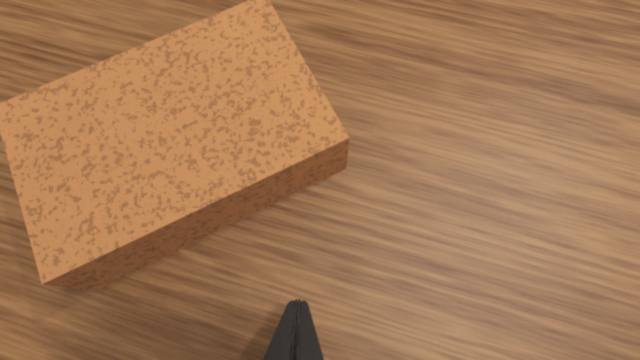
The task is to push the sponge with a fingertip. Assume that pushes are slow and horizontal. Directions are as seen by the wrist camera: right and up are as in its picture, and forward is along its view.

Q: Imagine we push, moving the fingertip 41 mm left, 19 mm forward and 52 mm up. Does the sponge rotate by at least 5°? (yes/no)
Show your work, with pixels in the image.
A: The push goes from [298, 307] to [189, 152].
In the image, it goes mostly up.
The center of mass is at [181, 139]. Projected to the push's height, it's at [178, 135].
The push's line passes through the center of mass.
Pushing up, through the center of mass, slides it with almost no turn.
Answer: no
